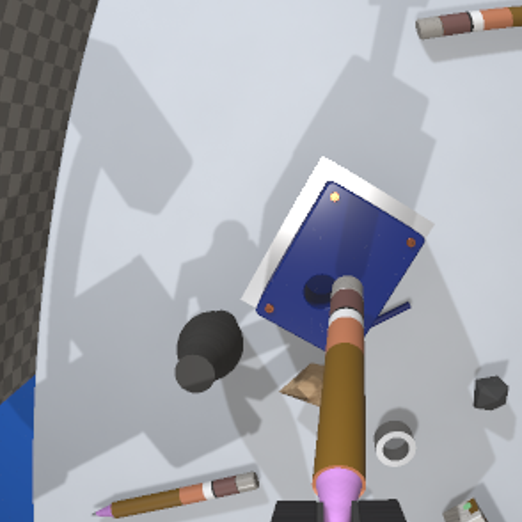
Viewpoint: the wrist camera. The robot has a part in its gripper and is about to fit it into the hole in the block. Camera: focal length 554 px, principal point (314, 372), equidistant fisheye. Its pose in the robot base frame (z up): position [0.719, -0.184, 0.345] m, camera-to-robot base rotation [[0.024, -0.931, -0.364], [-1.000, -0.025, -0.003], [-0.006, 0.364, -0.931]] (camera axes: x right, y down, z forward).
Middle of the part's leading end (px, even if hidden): (347, 289)
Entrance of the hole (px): (321, 292)
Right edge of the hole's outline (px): (339, 292)
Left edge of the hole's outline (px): (304, 292)
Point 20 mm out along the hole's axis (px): (322, 303)
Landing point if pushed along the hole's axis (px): (346, 284)

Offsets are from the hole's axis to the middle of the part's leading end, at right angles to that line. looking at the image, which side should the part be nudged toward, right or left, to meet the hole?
left

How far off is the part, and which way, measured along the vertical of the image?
3.6 mm toward the top

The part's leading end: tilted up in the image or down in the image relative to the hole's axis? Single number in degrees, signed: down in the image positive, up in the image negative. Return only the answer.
-11

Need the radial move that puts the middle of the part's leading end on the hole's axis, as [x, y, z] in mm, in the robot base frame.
[-3.9, 10.9, 0.0]

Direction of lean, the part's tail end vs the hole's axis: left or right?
Left

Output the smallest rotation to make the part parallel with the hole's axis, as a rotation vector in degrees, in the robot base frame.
[3, 11, 0]
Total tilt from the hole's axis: 12 degrees
